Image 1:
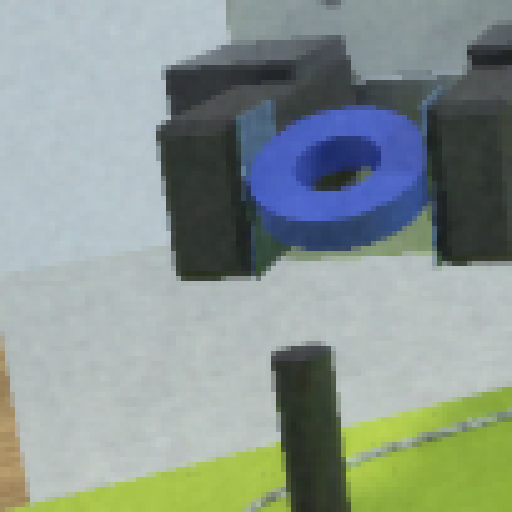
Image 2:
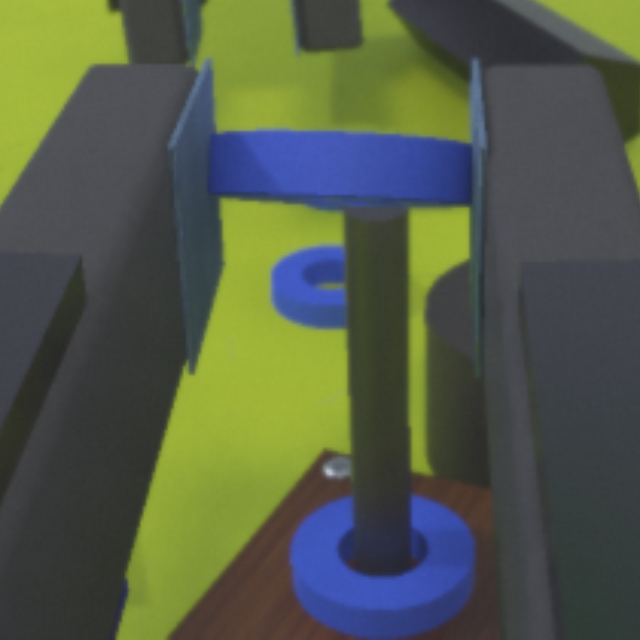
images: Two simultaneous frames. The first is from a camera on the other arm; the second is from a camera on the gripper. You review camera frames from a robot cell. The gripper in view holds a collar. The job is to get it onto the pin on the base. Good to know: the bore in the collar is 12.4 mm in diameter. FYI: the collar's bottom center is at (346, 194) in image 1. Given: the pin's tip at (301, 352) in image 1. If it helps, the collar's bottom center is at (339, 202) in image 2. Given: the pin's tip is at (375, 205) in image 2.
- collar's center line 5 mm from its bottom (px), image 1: (339, 166)
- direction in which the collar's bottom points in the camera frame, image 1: [0.13, 0.71, 0.69]
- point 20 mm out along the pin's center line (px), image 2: (373, 46)
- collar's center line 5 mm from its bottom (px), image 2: (341, 150)
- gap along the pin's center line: 15 mm
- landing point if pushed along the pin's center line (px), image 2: (343, 335)
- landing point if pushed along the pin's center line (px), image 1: (358, 297)
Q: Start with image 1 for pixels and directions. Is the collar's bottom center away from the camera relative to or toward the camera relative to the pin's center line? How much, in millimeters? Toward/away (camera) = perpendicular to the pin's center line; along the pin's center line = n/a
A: away, 27 mm
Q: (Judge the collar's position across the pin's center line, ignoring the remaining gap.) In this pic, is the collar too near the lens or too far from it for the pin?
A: Too far
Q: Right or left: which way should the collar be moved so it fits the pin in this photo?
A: left
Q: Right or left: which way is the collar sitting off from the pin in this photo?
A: right
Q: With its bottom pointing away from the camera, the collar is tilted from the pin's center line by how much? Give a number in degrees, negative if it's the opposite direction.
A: 28
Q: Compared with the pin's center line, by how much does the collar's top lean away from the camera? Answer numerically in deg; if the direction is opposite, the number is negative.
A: -28
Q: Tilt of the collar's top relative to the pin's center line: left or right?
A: left
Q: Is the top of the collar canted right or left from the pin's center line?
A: left
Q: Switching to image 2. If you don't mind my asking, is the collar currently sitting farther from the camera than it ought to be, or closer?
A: closer
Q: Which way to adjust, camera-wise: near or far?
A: Far.
